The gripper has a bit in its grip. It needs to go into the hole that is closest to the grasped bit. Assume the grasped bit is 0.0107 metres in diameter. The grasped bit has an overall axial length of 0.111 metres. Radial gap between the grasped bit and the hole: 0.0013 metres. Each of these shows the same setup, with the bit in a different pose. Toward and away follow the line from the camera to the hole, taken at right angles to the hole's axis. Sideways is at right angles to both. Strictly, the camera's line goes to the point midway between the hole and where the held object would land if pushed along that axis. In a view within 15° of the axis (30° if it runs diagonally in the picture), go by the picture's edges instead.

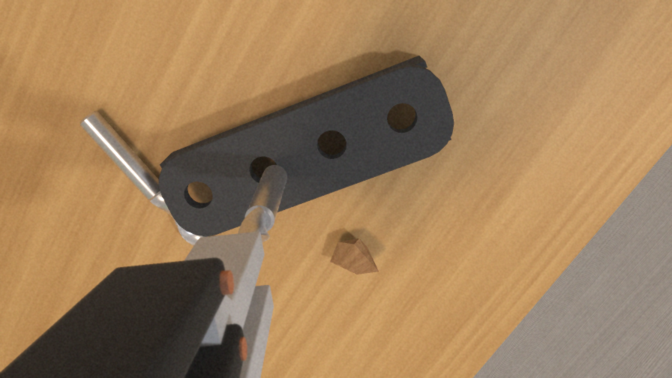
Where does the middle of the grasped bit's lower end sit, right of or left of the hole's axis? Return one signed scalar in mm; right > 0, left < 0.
5.6
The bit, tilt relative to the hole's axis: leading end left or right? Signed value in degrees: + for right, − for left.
0
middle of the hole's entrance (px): (263, 170)
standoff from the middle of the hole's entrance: 9.5 mm

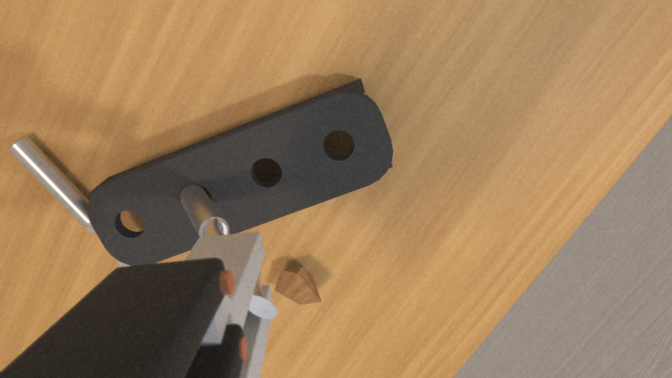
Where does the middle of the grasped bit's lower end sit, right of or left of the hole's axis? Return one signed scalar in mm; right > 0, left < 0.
-1.1
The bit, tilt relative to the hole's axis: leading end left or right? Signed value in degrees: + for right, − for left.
-23
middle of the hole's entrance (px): (196, 199)
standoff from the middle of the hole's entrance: 1.9 mm

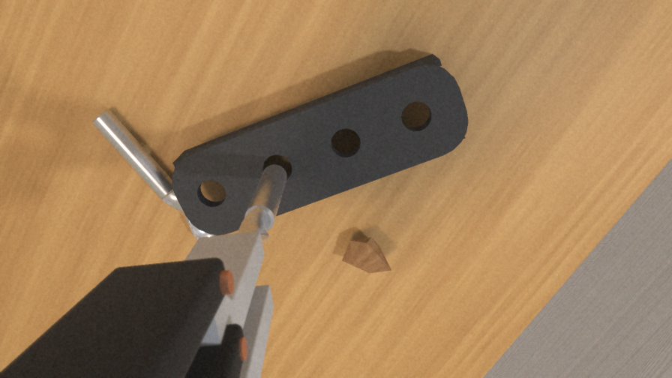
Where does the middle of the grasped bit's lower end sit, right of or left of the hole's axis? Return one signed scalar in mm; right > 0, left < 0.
0.0
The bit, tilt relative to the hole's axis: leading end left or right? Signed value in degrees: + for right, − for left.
0
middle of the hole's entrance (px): (277, 168)
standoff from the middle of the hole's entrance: 9.3 mm

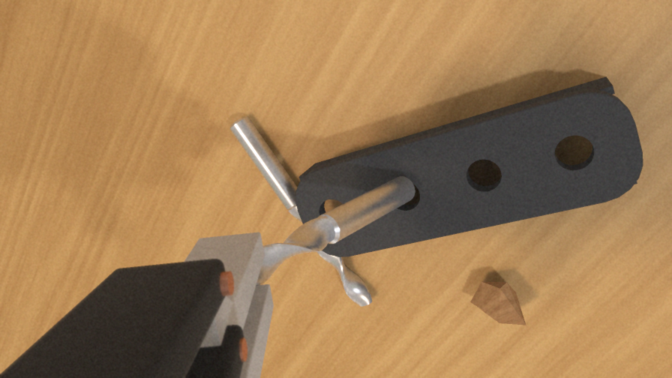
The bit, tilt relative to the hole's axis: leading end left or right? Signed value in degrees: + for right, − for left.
18
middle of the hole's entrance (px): (404, 195)
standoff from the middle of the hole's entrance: 3.9 mm

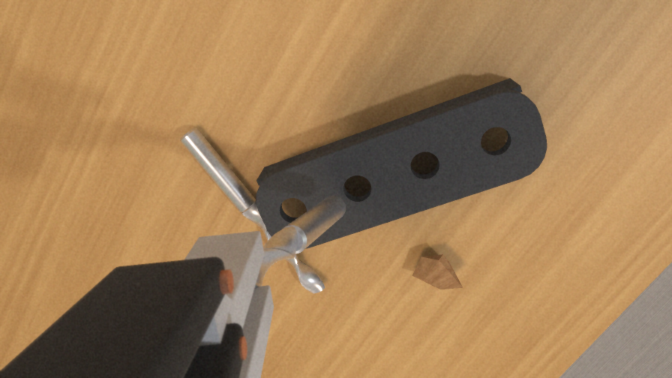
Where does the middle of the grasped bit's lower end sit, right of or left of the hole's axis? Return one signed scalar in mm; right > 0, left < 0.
-9.1
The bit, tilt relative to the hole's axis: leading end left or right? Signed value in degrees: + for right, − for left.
15
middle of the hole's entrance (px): (357, 188)
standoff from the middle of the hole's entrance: 21.4 mm

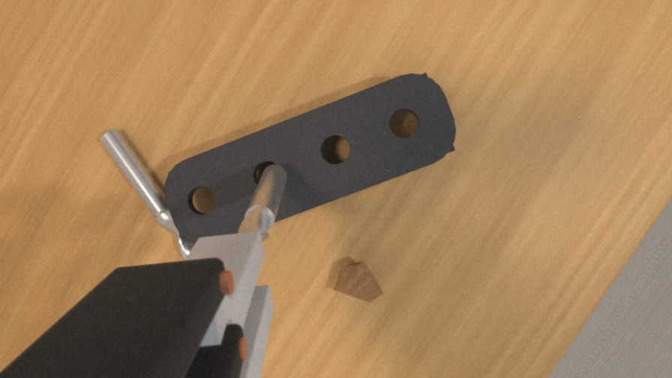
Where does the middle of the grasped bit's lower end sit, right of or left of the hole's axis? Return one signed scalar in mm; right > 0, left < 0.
5.7
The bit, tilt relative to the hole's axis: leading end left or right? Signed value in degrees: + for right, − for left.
-4
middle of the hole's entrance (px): (267, 175)
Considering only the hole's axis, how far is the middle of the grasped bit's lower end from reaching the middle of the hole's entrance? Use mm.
Unclear from nearly end-on: about 5 to 31 mm. A side view would settle it.
